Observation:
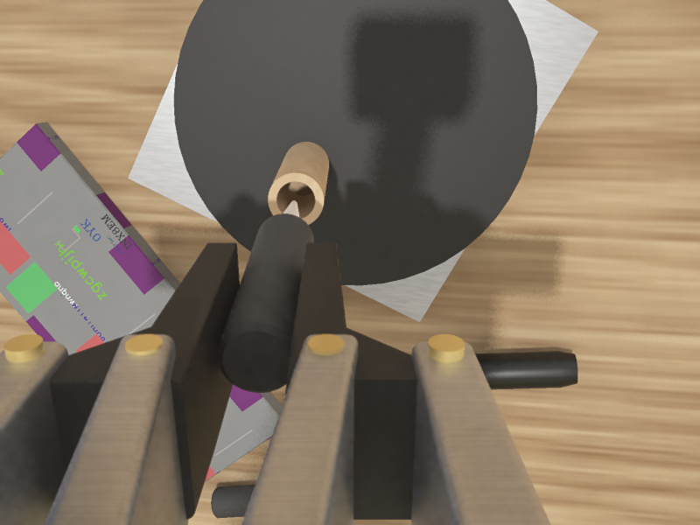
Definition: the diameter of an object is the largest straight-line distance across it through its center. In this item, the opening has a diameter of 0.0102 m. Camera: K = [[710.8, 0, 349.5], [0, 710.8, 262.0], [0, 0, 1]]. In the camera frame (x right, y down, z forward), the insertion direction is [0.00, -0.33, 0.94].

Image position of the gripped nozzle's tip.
(294, 203)

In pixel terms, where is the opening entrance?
(295, 200)

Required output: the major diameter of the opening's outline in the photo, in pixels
39

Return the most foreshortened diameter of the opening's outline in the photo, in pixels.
37

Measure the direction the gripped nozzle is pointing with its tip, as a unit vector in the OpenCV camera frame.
[0.00, -0.39, 0.92]

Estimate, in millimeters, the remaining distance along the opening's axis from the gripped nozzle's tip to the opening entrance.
4.2 mm

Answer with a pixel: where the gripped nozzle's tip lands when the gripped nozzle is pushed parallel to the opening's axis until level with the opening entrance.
(295, 199)

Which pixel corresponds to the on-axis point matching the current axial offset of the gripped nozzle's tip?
(294, 204)

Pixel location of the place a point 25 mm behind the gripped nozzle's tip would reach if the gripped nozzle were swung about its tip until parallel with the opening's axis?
(285, 232)

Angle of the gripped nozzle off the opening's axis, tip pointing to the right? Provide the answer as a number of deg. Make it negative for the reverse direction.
-1

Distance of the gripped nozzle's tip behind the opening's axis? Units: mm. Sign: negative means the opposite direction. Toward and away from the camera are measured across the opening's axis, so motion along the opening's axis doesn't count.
-0.2

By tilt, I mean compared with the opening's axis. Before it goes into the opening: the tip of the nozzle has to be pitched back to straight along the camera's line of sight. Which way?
Away from the lens

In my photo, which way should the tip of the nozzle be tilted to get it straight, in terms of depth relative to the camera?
Away from the camera
